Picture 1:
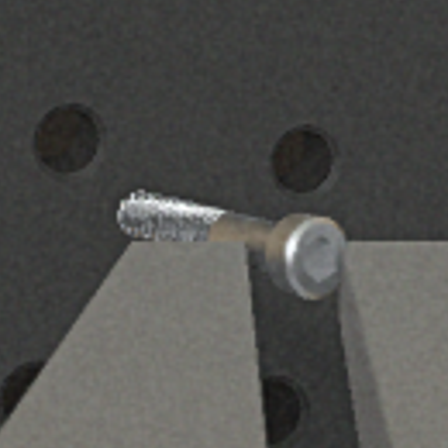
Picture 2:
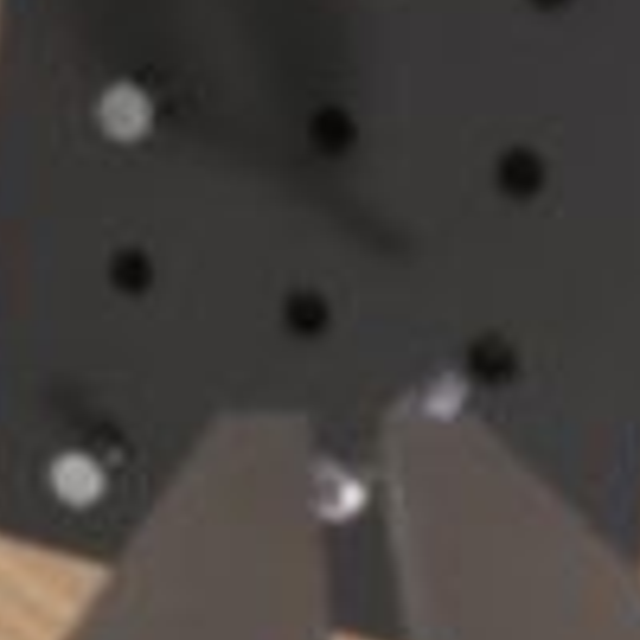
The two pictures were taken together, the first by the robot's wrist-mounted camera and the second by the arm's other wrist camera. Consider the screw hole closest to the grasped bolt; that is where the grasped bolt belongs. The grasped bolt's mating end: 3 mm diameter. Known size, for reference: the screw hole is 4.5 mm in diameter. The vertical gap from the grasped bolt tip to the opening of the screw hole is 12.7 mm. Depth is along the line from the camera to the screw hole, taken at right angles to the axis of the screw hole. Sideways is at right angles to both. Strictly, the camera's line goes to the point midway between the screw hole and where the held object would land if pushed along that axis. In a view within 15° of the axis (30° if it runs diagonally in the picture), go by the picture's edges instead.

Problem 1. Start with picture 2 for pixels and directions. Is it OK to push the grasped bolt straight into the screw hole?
Not yet. Tilt the grasped bolt's tail end 13° to the right and 11° nearer to the camera, pivoting on its tip. Shift the grasped bolt 2.1 mm to the right and 1.4 mm further from the camera. Then guide it straight in.
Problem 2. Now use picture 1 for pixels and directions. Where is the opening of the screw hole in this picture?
(70, 142)
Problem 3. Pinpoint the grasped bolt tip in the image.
(136, 214)
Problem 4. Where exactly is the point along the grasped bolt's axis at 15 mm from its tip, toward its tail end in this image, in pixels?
(267, 245)
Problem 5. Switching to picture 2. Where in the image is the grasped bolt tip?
(449, 385)
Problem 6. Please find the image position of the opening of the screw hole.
(489, 360)
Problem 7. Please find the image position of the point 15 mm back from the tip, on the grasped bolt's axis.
(362, 459)
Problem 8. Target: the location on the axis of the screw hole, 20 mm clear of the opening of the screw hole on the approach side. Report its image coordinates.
(449, 446)
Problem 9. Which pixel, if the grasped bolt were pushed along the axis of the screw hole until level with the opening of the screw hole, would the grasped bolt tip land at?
(474, 335)
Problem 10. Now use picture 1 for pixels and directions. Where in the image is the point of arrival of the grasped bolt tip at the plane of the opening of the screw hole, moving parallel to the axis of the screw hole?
(89, 172)
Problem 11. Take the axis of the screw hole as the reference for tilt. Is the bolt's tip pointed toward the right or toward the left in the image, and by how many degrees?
Toward the left, 16°
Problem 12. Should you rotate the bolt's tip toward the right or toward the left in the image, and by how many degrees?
Toward the right, 16°
